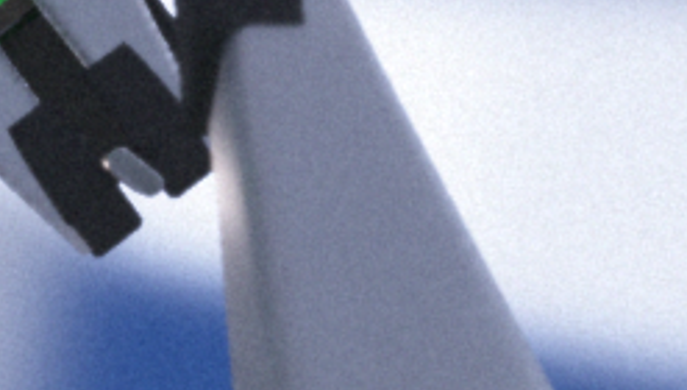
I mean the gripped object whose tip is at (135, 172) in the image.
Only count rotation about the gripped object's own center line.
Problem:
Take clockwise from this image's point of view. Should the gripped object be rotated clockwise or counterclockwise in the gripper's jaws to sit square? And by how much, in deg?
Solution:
15 deg clockwise
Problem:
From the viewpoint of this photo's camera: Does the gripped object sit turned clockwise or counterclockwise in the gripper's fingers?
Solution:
Counterclockwise
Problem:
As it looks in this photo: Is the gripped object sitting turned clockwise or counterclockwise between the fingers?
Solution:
Counterclockwise
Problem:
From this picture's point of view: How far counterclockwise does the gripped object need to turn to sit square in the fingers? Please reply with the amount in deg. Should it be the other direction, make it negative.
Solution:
-15
